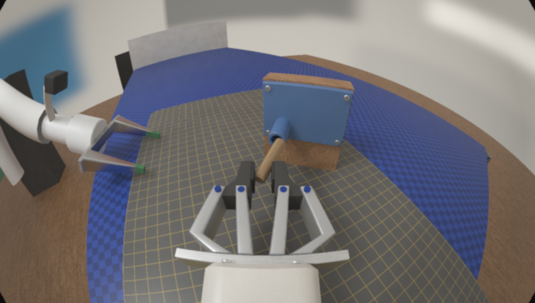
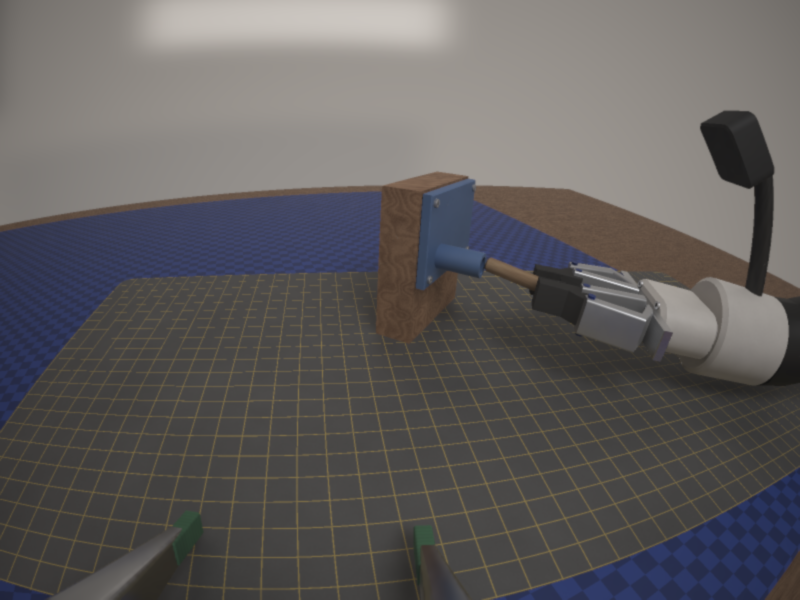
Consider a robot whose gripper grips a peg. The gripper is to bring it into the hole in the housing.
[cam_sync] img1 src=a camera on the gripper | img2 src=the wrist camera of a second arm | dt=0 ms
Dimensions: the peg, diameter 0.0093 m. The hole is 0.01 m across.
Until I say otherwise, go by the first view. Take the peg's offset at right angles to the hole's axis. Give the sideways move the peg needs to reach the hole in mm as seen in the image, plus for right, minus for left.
-4.0 mm

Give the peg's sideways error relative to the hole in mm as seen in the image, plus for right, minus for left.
+4.0 mm

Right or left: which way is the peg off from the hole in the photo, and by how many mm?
Right, 4.0 mm

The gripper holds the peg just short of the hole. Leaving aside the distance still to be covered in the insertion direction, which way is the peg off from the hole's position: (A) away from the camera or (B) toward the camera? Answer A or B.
B

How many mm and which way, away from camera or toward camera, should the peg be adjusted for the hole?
1.7 mm away from the camera.

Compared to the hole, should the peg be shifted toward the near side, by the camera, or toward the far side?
Toward the far side, 1.7 mm.

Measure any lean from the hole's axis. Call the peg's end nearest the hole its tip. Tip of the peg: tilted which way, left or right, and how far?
6° to the right

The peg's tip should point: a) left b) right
a

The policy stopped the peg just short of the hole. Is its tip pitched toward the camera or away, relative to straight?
Its tip is pitched toward the camera.

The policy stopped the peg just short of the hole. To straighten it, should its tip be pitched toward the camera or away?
Its tip should be pitched away from the camera.
